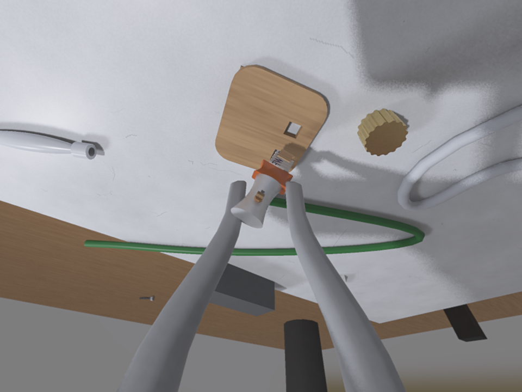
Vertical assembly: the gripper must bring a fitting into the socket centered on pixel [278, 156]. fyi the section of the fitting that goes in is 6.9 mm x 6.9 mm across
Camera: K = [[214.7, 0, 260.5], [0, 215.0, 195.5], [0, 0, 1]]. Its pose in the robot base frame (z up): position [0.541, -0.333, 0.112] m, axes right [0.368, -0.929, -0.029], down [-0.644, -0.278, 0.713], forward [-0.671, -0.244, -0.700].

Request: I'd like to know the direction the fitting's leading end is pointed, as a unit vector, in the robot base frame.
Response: [0.01, -0.36, -0.93]
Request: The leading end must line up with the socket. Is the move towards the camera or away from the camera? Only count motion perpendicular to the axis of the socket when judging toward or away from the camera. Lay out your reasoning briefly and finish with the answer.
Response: Leading end at (285, 156), socket at (278, 156)
Gap along the axis ≈ 12.2 mm
Pushed straight in, it lands at (284, 144)
Its miss has a component of 11.9 px towards the camera
Scale that way ≈ 1.46 px/mm
Offset = 11.9 / 1.46 = 8.2 mm
So: away
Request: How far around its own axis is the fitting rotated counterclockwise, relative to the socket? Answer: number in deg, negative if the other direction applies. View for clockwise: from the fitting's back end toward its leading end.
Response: 2
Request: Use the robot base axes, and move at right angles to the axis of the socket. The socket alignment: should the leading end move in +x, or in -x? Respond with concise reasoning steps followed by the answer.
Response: Move right ≈ -3.8 mm, along [0.48, -0.88, 0.00]
Move away from the camera ≈ 8.1 mm, along [-0.88, -0.48, 0.00]
x: -3.8 × 0.48 + 8.1 × -0.88 = -9.0 mm
So: -x
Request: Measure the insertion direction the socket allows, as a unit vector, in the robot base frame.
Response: [0.00, 0.00, -1.00]
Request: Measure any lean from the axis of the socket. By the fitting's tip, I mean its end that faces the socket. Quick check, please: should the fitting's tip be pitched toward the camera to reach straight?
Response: Yes
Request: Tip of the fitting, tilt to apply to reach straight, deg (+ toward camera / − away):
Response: 10°
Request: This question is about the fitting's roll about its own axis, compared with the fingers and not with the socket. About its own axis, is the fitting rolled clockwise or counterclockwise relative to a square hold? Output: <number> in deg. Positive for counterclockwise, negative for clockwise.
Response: -21
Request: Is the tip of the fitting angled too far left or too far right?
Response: Too far right
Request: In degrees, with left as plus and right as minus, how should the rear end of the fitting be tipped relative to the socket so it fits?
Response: -19°
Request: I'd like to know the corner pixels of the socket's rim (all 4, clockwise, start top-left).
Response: (275, 149), (287, 153), (281, 163), (269, 159)
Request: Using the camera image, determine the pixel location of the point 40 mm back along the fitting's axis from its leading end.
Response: (256, 202)
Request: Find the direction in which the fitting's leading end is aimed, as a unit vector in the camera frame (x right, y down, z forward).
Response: [0.36, -0.58, 0.73]
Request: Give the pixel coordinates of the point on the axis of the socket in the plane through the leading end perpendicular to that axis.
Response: (279, 169)
